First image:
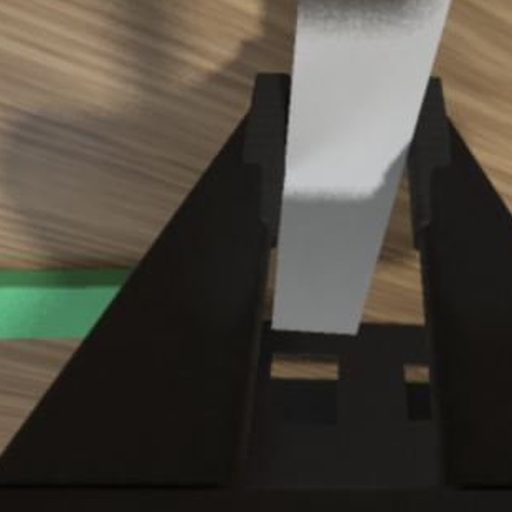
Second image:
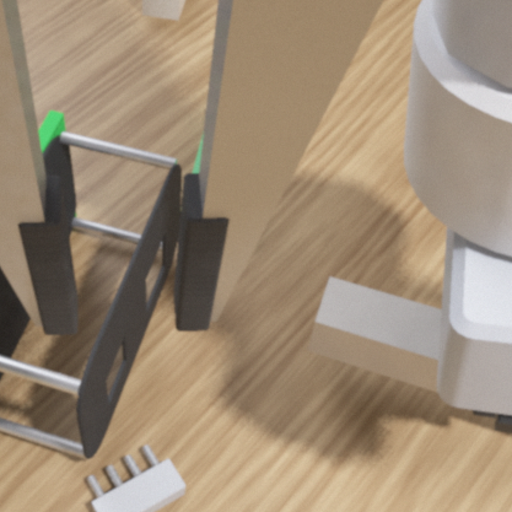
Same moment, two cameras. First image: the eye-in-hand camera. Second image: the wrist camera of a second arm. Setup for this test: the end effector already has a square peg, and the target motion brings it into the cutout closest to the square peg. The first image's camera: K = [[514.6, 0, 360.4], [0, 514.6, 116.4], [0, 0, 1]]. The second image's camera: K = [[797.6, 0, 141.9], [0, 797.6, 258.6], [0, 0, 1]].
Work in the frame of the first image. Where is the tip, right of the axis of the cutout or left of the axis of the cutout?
right
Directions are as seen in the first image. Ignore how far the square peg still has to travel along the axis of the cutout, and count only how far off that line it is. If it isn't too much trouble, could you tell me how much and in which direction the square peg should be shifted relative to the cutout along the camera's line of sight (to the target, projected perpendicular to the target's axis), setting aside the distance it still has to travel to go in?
6 mm away from the camera
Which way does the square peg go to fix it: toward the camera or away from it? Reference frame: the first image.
Away from the camera, 6 mm.
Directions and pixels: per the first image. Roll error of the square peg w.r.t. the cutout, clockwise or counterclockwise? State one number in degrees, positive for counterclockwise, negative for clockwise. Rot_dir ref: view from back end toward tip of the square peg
0
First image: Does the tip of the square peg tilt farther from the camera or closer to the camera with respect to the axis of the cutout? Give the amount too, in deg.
1° farther
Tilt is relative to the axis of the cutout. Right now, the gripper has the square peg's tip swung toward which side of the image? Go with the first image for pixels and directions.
Left
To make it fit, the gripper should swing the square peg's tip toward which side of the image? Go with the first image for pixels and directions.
Right
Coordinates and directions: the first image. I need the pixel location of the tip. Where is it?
[316, 293]
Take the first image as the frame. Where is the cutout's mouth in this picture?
[303, 387]
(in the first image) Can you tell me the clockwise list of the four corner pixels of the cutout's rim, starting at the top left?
[273, 352], [338, 354], [336, 425], [264, 423]
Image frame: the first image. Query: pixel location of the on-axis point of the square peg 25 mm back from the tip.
[326, 236]
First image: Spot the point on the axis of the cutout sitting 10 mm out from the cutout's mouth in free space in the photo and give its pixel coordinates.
[304, 373]
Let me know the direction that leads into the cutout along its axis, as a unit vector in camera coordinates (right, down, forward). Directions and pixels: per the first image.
[-0.10, 0.79, 0.61]
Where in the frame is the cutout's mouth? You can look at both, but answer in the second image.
[156, 272]
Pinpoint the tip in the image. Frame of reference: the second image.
[318, 313]
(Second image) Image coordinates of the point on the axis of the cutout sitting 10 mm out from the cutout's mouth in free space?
[179, 279]
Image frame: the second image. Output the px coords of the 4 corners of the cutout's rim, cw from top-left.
[165, 232], [165, 266], [146, 313], [146, 279]
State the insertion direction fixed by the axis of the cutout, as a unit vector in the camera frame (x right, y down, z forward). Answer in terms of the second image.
[-0.95, -0.26, 0.20]
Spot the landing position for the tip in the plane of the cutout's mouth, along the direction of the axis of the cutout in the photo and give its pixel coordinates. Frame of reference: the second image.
[154, 269]
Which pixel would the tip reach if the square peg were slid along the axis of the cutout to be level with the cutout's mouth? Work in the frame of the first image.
[308, 404]
